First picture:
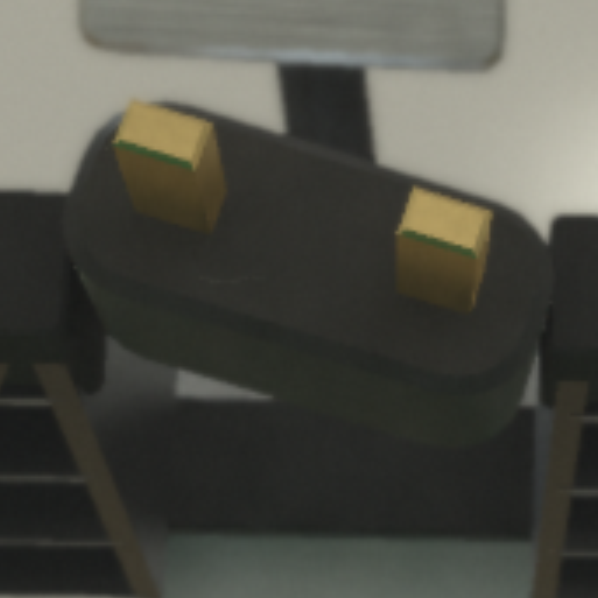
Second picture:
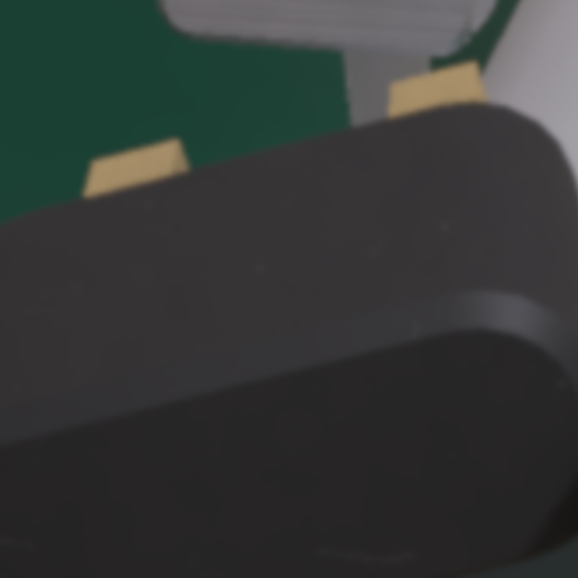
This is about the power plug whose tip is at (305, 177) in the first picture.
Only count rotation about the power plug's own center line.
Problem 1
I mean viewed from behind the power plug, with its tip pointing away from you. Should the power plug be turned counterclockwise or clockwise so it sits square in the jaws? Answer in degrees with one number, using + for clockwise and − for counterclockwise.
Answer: 15

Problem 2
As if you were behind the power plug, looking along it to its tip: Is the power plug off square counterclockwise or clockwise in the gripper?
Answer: Counterclockwise

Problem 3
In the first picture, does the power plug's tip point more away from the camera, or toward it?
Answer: Toward

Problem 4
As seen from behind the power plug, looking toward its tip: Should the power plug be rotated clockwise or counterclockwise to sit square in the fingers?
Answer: Clockwise
